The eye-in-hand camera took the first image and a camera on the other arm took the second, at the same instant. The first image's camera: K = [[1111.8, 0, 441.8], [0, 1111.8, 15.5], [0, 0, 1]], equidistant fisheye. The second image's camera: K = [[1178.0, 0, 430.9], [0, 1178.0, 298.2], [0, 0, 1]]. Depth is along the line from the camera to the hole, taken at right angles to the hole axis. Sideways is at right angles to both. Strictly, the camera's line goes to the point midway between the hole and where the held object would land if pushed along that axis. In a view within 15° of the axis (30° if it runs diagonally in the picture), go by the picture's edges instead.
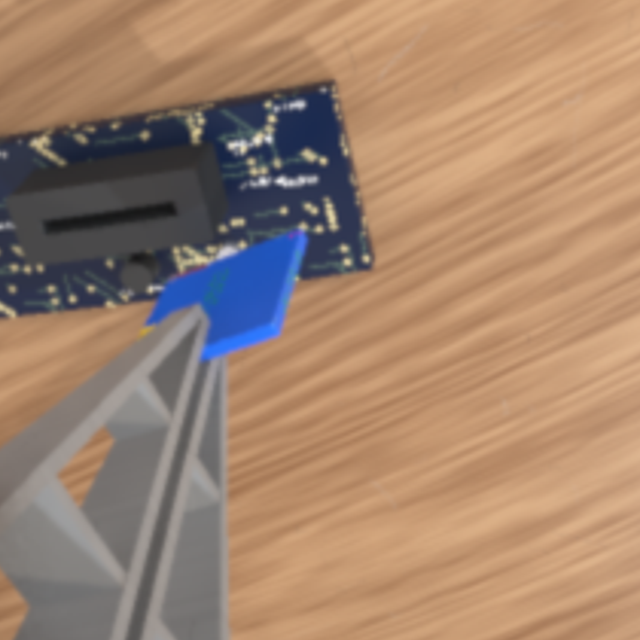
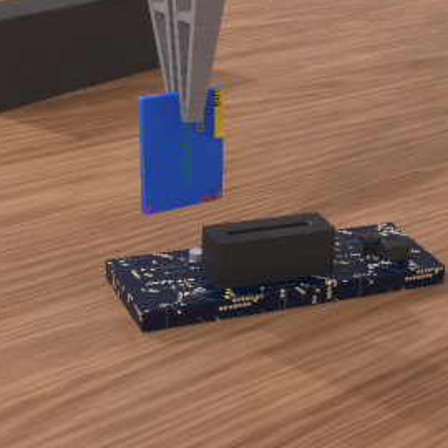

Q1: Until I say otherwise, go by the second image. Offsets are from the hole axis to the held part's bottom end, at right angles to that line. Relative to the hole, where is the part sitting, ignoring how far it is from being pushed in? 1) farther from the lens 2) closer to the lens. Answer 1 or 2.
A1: 2
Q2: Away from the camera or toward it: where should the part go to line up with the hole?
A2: Away from it
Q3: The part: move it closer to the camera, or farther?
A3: Farther
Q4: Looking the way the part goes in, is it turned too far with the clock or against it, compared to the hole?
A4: Against it
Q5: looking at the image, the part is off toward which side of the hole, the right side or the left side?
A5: the left side
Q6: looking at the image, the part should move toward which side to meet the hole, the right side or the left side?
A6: the right side
